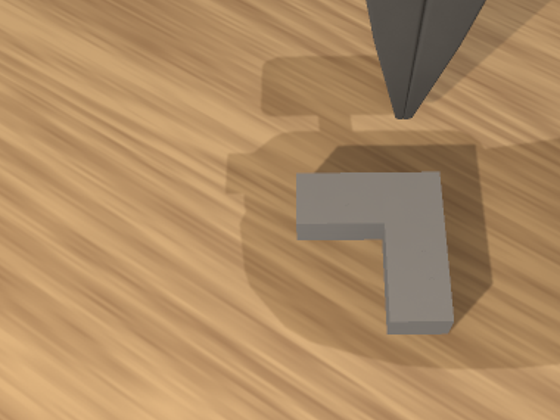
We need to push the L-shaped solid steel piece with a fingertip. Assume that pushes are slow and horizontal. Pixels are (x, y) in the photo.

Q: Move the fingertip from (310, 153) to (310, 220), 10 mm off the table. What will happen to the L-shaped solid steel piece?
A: It slides, and turns counterclockwise by about 20° (seen from above).

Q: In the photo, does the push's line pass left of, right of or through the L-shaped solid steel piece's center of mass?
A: Left of it

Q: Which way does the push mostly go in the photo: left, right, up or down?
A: down
